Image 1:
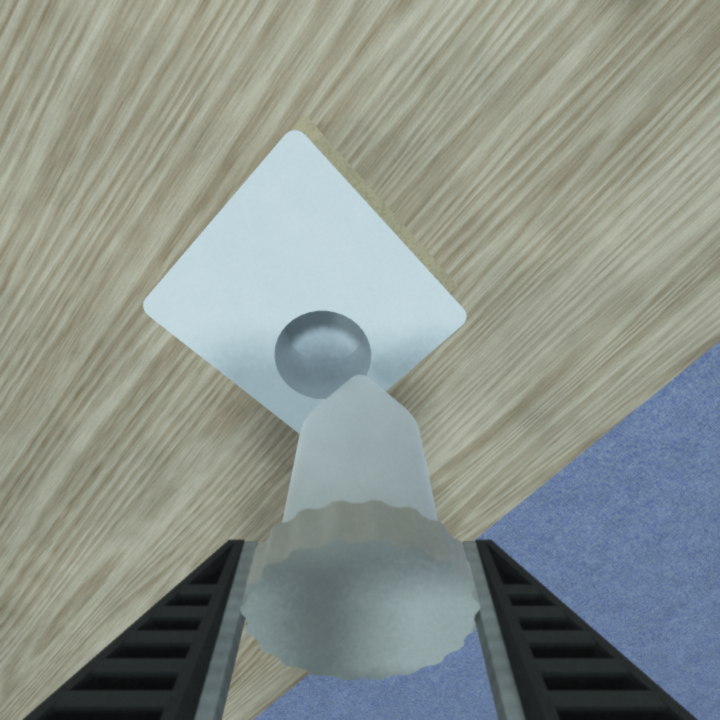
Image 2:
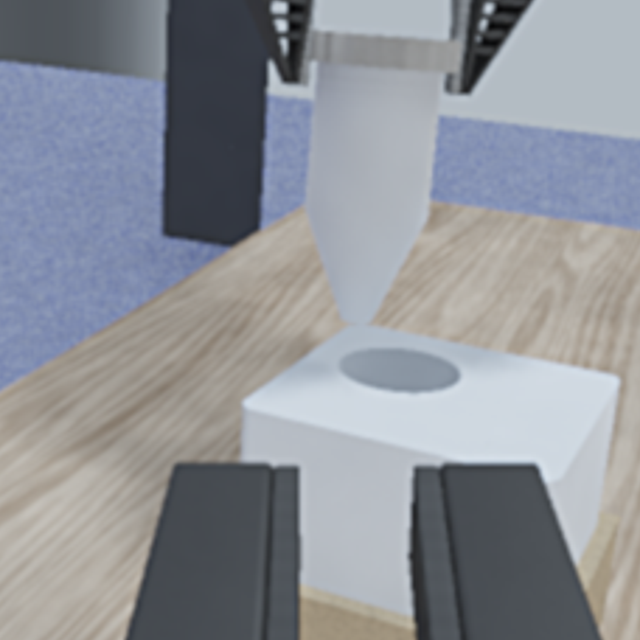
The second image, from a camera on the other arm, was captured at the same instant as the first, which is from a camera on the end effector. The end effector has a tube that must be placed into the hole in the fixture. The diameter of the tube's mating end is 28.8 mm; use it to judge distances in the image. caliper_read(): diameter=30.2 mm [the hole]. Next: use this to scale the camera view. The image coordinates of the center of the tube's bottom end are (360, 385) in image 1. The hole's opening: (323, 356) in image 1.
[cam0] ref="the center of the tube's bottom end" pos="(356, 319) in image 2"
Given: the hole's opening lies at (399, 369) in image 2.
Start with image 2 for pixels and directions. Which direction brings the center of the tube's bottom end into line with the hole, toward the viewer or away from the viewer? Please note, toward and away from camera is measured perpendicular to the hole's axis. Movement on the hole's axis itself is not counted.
away
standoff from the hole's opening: 12.2 mm
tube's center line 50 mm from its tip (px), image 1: (360, 527)
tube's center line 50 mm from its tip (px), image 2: (375, 109)
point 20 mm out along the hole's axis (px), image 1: (320, 386)
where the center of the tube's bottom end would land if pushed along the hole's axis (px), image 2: (352, 367)
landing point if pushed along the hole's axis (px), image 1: (358, 367)
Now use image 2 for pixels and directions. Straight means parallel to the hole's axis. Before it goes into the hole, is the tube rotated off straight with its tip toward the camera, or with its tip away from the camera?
It's rotated with its tip toward the camera.
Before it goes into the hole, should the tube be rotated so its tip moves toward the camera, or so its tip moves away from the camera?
It should be rotated so its tip moves away from the camera.
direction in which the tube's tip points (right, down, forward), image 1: [0.00, -0.48, 0.88]
